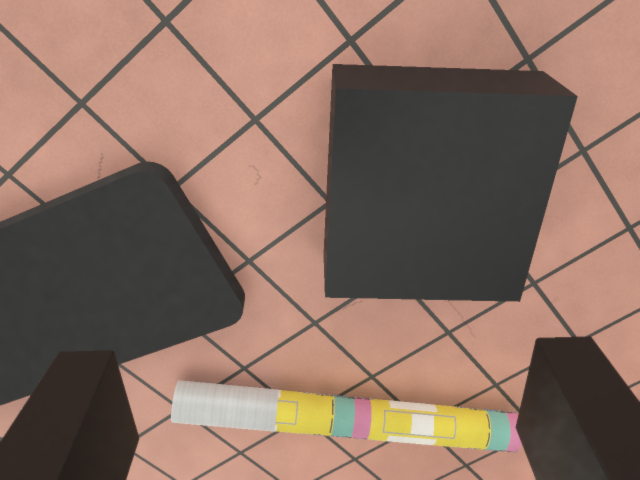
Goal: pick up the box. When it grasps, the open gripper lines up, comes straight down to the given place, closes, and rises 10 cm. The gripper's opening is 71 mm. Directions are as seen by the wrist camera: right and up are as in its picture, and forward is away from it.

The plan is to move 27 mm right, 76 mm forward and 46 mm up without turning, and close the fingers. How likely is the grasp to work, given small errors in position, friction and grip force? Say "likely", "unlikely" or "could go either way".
could go either way

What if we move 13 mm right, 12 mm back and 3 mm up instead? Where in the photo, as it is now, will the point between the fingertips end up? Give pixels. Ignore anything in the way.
[407, 394]

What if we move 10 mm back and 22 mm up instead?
[326, 271]

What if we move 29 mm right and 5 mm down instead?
[487, 417]

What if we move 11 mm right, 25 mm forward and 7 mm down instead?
[372, 390]
